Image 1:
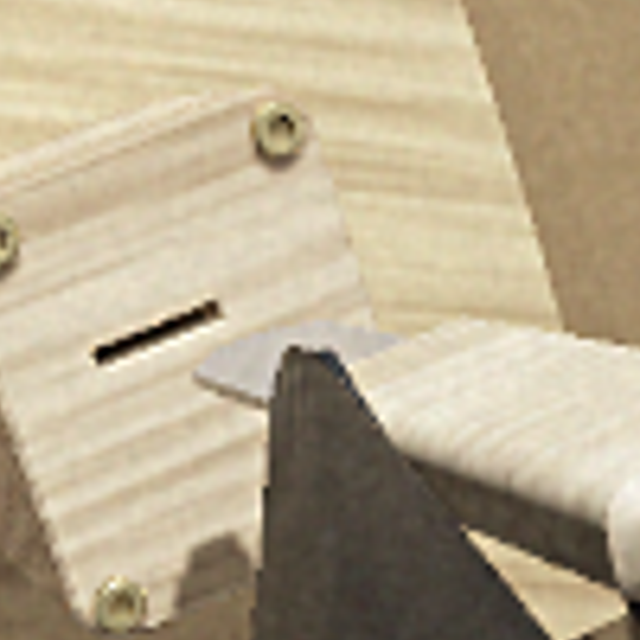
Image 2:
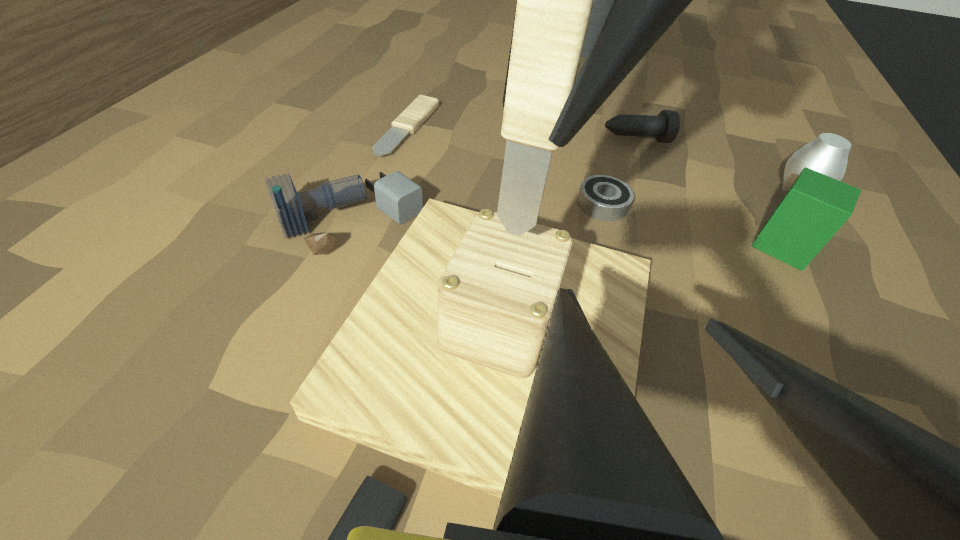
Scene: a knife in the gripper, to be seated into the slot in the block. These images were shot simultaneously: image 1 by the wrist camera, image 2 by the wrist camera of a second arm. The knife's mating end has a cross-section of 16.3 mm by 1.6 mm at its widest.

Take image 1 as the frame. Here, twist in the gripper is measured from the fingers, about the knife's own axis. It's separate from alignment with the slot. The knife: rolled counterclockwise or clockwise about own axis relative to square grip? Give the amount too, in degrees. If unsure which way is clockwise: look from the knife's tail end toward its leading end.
Counterclockwise, 32 deg
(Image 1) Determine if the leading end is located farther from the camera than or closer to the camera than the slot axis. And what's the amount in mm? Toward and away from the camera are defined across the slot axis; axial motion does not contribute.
Farther, 2.3 mm
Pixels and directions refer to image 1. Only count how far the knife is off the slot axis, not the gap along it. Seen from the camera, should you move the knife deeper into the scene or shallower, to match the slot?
Shallower
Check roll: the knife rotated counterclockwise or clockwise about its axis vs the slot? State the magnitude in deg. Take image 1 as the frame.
Clockwise, 1 deg
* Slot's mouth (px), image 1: (158, 336)
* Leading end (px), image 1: (235, 345)
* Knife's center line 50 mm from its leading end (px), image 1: (425, 400)
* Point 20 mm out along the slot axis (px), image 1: (211, 352)
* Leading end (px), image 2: (513, 233)
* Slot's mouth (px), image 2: (513, 269)
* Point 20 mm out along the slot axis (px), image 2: (519, 237)
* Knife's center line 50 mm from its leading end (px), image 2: (533, 124)
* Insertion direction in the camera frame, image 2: [-0.07, 0.68, 0.73]
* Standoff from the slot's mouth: 20.8 mm
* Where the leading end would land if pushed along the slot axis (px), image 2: (508, 267)
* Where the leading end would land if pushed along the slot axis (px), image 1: (178, 329)
